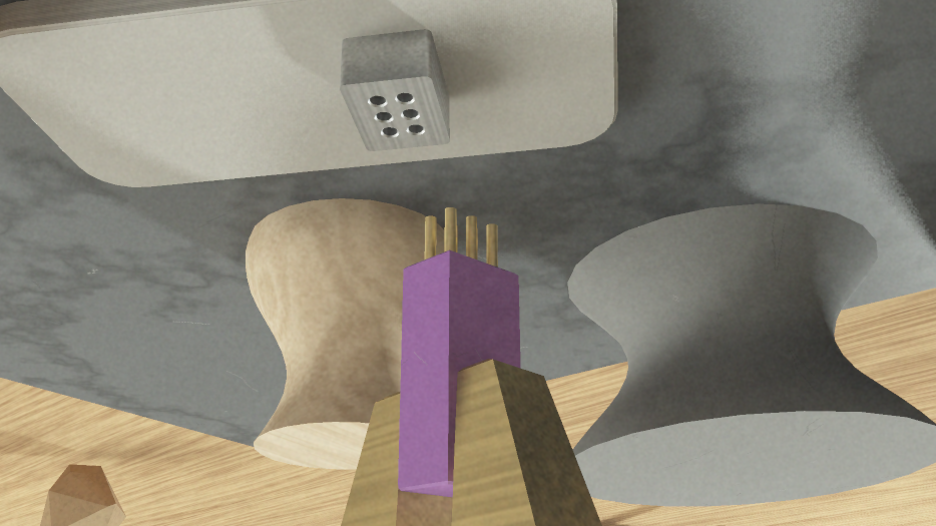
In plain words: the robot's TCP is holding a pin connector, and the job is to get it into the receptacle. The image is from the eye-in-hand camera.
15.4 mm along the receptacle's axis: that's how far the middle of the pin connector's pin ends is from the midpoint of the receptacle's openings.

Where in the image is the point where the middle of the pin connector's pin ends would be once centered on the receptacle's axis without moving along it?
(395, 220)

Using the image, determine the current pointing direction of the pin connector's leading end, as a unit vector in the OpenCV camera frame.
[0.00, -0.93, 0.36]

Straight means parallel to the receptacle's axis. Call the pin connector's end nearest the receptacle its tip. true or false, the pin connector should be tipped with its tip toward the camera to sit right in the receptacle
false

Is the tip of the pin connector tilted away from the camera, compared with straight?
No

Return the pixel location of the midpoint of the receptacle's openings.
(397, 116)

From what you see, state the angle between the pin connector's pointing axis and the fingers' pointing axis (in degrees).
5°

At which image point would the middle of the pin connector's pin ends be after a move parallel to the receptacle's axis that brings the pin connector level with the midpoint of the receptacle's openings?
(459, 118)

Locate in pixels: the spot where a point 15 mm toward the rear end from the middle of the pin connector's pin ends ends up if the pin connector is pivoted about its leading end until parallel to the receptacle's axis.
(463, 336)

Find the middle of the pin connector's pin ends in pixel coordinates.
(461, 222)

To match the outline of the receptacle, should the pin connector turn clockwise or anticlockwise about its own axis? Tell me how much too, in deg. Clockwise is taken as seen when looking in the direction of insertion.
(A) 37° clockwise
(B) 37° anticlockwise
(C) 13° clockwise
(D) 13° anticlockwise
A

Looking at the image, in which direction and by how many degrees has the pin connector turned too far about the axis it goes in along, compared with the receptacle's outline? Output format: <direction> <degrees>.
counterclockwise 37
